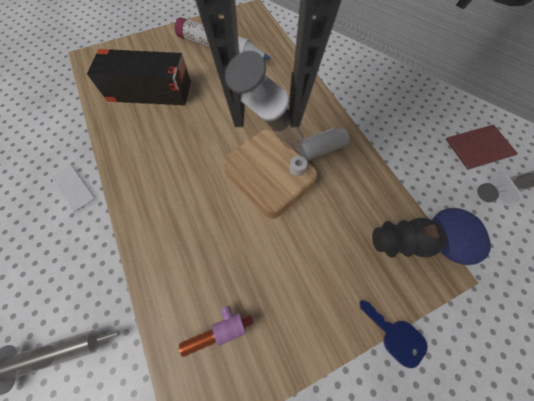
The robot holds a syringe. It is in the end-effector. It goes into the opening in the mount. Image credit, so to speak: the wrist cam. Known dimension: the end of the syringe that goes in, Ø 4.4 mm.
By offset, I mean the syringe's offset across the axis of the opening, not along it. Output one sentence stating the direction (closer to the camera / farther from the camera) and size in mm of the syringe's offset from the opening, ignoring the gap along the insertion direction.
The syringe is 3.4 mm closer to the camera.
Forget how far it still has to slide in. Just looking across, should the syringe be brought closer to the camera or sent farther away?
farther away
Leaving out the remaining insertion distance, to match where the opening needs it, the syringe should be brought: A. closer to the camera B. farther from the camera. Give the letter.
B
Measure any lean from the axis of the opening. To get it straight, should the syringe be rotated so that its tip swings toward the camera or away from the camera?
Toward the camera
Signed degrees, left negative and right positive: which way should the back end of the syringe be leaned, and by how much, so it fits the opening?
+17°
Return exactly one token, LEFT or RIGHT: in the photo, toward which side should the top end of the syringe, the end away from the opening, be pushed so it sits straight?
RIGHT
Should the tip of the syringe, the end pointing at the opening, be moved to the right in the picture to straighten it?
No
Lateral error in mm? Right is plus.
-1.8 mm
